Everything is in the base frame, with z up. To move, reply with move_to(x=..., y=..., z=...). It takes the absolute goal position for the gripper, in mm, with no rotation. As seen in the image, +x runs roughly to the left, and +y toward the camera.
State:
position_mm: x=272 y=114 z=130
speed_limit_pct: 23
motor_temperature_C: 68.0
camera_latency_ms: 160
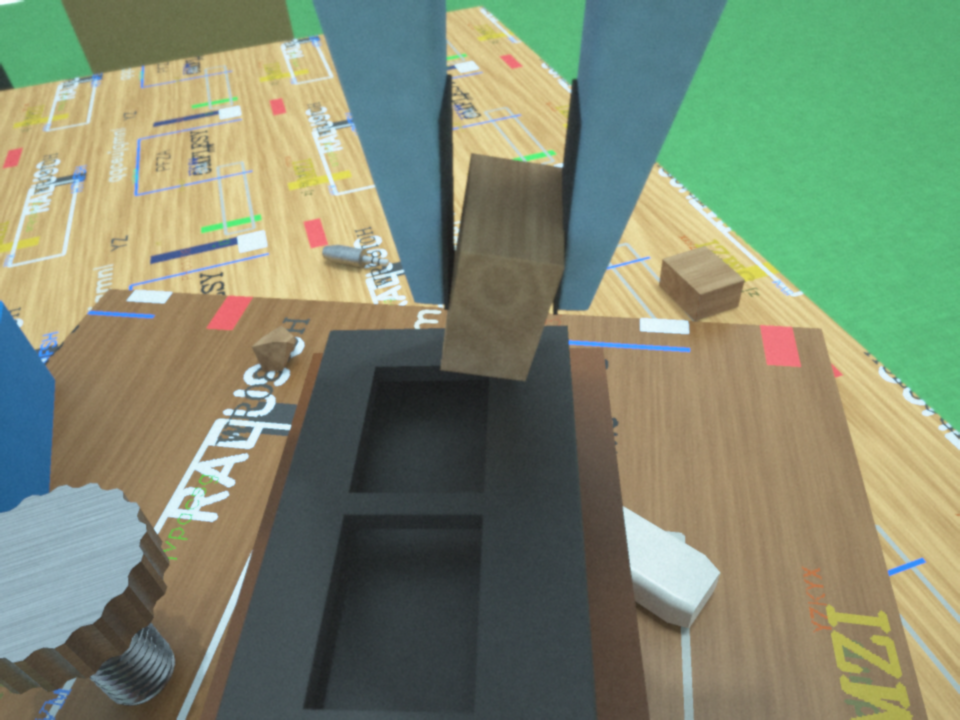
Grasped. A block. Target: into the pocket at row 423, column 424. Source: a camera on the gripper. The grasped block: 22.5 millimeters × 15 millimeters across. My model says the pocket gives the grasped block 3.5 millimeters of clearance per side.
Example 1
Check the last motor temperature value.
68.0 C
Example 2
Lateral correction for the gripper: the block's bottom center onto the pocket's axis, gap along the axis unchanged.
move_to(x=283, y=131, z=130)
